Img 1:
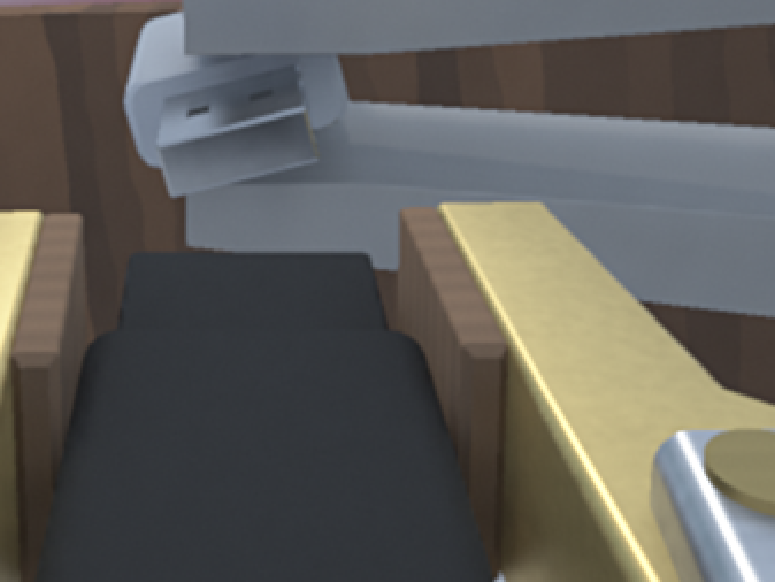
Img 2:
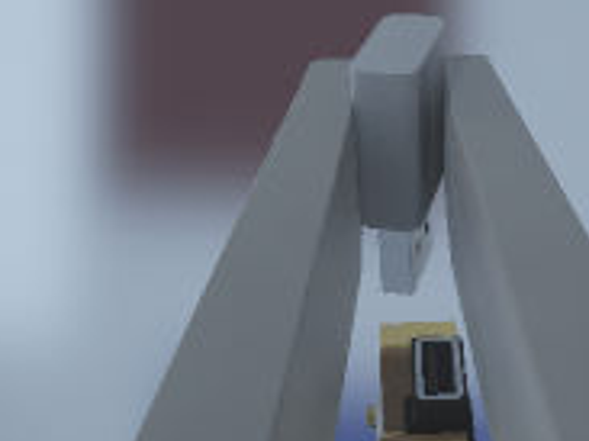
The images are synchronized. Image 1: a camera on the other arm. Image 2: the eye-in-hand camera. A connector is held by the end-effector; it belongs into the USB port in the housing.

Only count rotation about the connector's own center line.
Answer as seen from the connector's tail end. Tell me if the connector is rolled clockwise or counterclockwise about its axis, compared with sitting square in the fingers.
Clockwise

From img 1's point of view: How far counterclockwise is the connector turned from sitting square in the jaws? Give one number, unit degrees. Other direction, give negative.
15

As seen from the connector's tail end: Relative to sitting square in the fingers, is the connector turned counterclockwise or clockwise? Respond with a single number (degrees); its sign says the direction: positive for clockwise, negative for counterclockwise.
15
